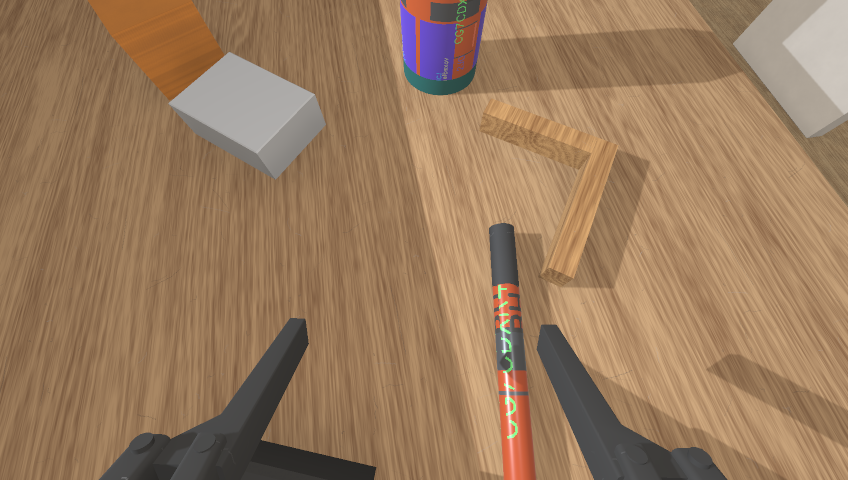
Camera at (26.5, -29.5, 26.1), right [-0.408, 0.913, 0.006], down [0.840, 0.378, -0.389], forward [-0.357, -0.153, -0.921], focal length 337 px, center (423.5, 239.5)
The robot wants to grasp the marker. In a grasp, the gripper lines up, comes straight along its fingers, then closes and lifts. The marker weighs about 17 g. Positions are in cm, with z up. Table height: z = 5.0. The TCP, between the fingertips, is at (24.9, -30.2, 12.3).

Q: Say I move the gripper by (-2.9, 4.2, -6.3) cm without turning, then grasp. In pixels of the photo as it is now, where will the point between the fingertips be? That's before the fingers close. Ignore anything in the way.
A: (509, 332)

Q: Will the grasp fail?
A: No

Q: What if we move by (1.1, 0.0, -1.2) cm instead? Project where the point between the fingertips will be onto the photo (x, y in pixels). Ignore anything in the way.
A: (411, 363)
